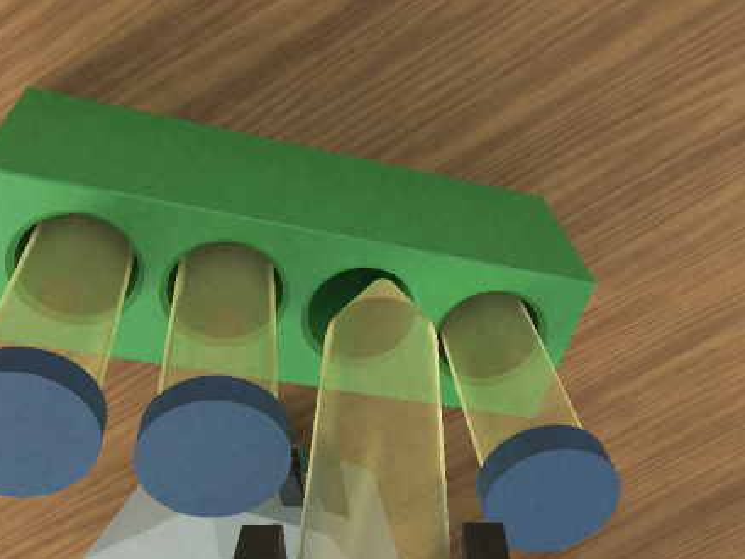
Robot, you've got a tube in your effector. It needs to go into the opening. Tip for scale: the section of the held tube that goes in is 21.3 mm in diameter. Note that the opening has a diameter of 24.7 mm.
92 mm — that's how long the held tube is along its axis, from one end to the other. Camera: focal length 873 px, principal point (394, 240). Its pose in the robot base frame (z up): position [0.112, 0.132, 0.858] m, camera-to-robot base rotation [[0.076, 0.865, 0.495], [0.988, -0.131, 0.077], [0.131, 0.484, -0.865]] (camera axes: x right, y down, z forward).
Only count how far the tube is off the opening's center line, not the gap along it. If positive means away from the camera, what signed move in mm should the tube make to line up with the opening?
+12.3 mm

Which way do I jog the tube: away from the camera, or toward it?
away

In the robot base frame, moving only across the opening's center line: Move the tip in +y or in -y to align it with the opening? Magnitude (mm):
-y, 4.6 mm

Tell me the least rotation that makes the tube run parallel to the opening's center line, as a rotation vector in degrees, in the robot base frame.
[-8, 0, 0]

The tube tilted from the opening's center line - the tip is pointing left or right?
Right

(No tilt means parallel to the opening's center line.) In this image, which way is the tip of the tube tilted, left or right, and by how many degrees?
Right, 8 degrees

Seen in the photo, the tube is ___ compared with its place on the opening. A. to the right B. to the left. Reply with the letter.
A

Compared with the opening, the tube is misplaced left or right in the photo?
Right

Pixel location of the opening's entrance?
(362, 318)

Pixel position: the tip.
(383, 289)

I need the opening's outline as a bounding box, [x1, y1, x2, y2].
[307, 271, 416, 362]

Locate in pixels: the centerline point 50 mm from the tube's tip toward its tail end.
(377, 460)

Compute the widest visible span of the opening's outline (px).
110 px

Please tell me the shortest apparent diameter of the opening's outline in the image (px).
90 px

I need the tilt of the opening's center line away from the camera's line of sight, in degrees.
35°

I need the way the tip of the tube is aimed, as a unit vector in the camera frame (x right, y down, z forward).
[0.01, -0.49, 0.87]

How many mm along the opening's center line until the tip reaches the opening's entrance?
9.0 mm

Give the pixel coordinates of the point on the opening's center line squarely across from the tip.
(366, 341)

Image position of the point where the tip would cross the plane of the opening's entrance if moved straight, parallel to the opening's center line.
(378, 267)

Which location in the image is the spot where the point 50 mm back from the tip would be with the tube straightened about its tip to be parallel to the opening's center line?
(420, 456)
